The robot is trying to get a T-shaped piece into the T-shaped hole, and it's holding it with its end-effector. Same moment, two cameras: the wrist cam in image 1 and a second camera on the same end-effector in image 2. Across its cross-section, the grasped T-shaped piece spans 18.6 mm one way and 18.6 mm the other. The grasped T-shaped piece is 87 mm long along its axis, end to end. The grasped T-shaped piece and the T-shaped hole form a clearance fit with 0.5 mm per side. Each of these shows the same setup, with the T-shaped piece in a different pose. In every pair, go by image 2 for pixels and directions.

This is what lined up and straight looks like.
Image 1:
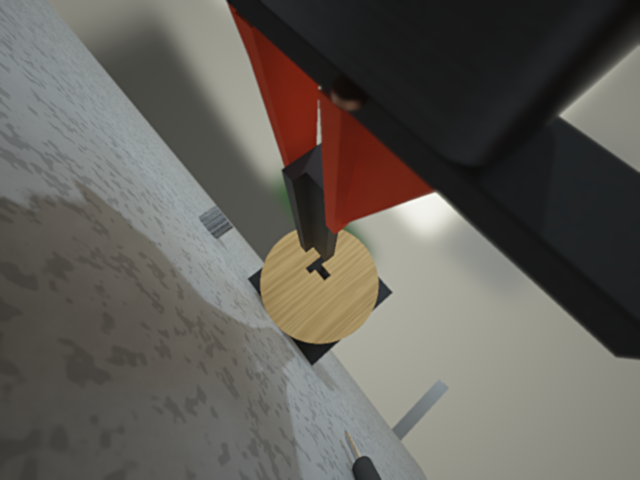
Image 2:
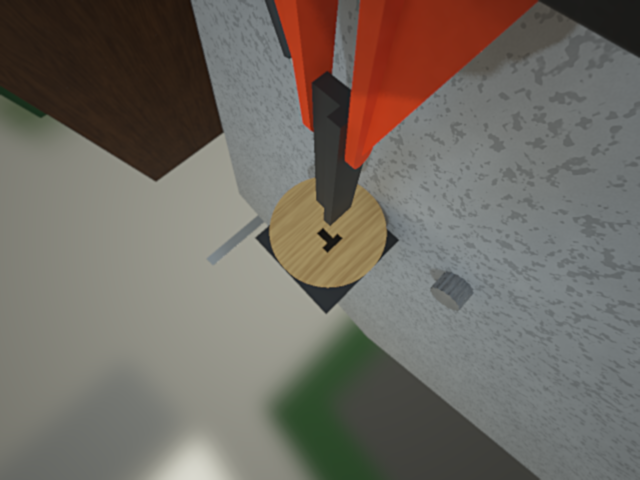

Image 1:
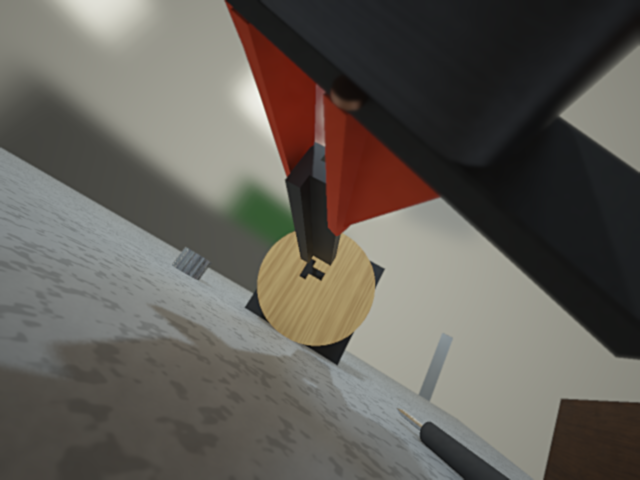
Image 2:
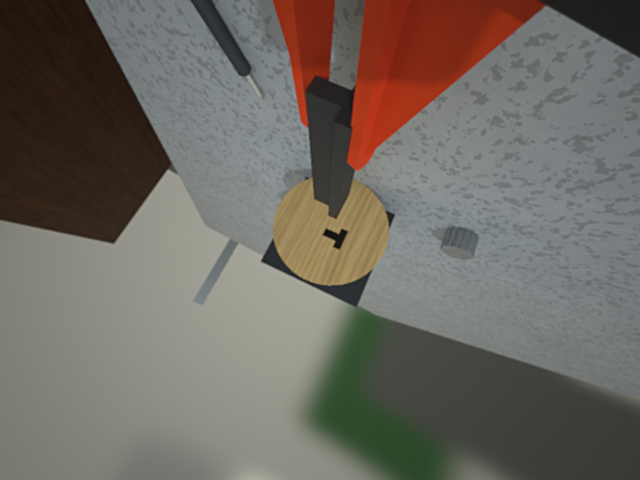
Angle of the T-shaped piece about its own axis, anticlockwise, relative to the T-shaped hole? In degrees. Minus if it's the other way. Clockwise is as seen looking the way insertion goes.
-1
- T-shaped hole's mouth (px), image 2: [334, 235]
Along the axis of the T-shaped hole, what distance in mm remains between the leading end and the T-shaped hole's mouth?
Hard to tell at this size: roughly 51 to 75 mm. A closer look would settle it.

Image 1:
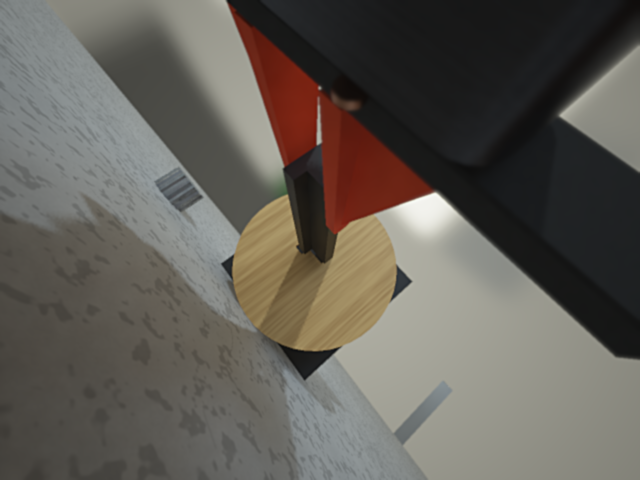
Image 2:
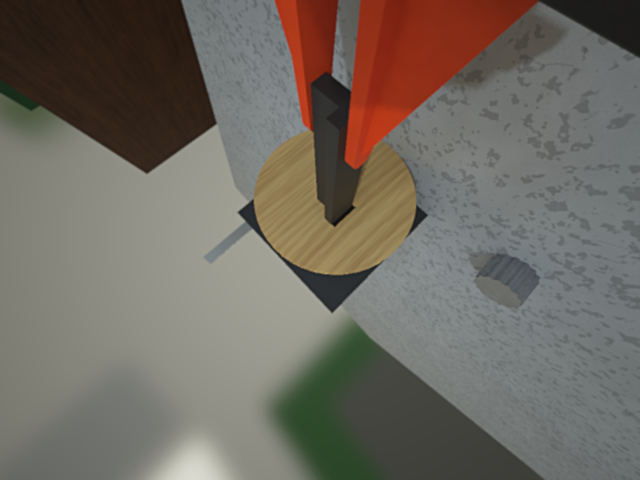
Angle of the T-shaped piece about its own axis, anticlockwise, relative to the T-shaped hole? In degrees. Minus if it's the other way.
0
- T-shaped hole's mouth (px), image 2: [334, 206]
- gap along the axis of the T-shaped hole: 0.4 mm

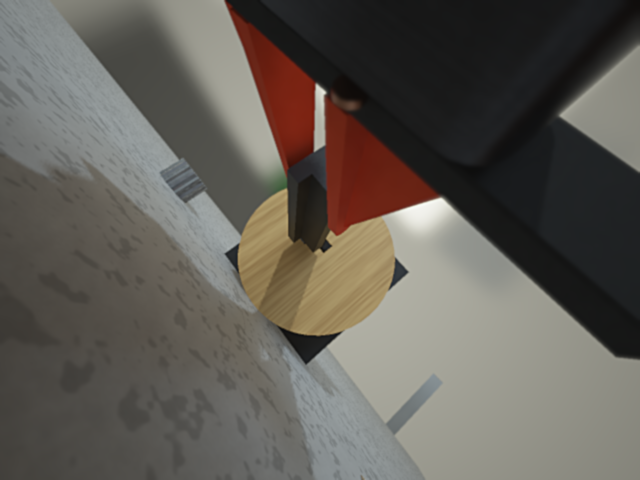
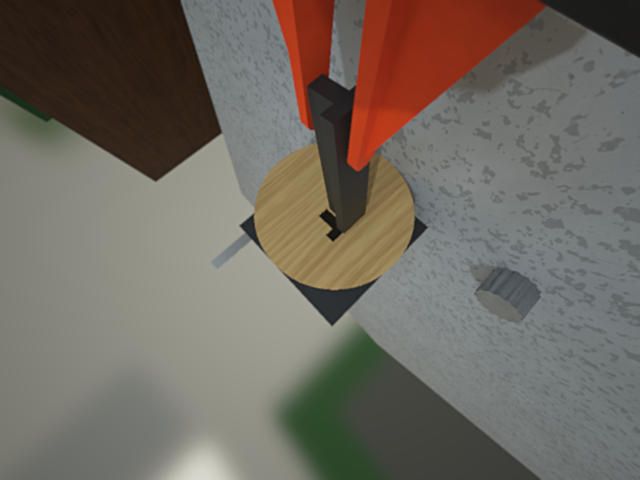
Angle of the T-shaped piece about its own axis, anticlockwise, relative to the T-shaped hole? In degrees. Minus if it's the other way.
0
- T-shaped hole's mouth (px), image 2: [333, 221]
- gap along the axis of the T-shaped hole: 5.6 mm

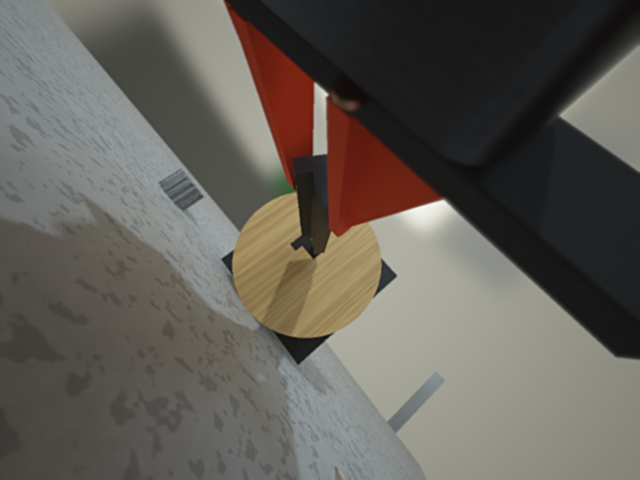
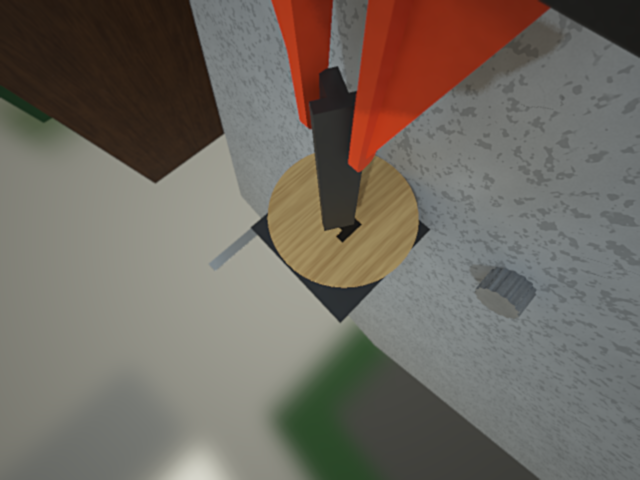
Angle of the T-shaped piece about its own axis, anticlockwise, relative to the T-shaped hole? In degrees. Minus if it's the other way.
-30
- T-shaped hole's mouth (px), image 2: [342, 223]
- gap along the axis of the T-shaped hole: 15.6 mm

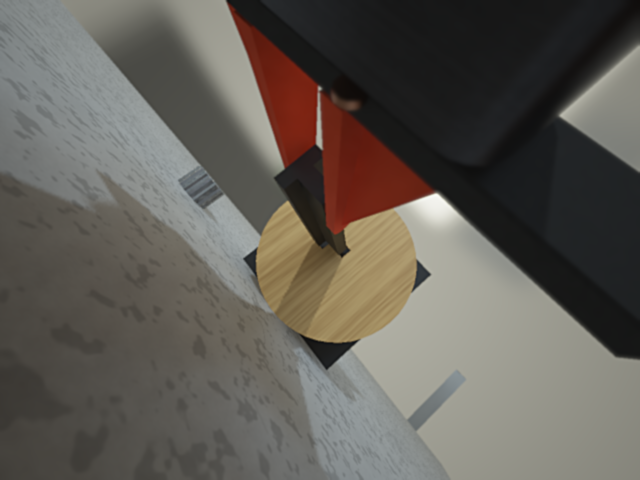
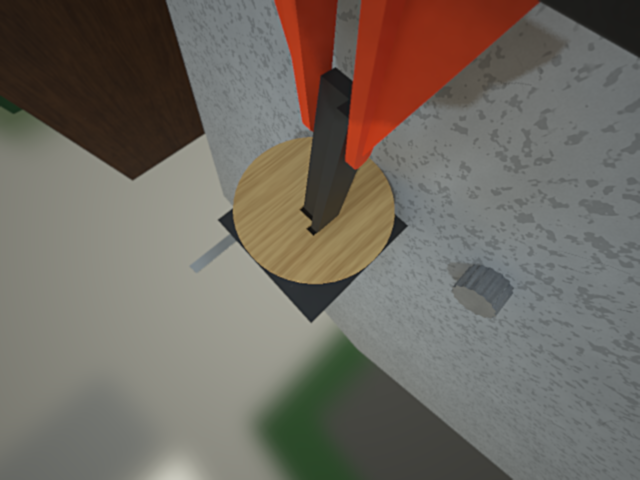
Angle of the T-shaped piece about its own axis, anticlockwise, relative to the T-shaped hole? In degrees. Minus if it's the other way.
0
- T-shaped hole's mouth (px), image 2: [314, 215]
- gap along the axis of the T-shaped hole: 3.2 mm
